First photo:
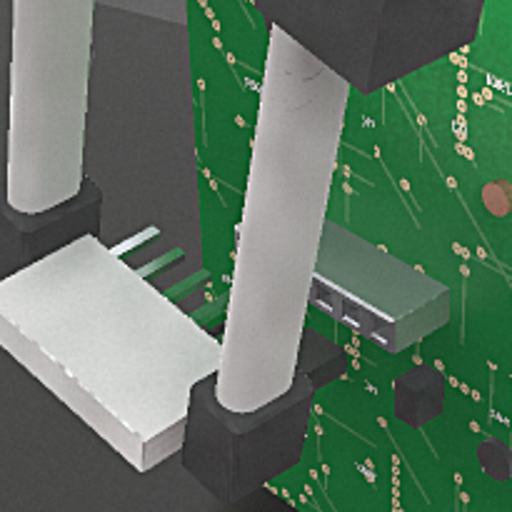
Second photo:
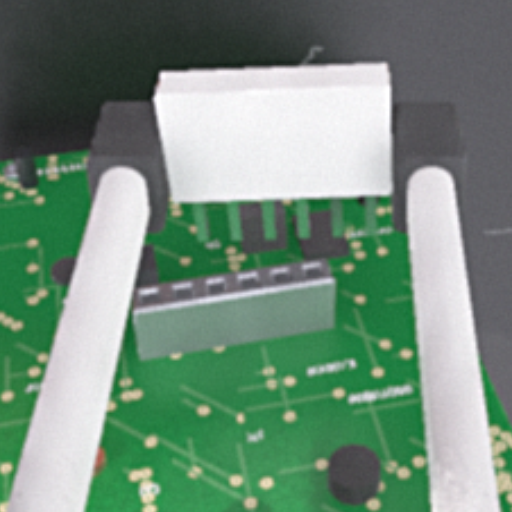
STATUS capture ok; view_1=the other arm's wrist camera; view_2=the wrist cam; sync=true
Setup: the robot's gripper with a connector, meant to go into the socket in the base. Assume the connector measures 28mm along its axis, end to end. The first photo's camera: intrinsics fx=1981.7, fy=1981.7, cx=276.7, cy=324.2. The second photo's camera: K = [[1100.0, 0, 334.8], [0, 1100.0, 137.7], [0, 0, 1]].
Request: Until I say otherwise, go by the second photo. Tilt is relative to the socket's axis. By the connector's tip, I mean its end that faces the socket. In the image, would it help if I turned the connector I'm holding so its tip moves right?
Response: No
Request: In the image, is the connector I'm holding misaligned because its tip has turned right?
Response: Yes
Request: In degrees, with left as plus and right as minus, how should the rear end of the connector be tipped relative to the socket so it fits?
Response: -3°
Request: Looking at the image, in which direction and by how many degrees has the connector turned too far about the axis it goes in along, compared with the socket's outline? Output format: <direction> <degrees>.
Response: clockwise 13
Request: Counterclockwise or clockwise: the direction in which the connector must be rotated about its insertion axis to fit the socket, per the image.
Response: counterclockwise
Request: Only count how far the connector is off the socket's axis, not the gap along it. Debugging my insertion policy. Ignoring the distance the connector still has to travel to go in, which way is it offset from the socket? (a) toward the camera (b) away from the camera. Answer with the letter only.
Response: b
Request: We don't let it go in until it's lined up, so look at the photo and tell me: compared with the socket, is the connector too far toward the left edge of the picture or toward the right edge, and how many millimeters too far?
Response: Toward the right edge, 9 mm
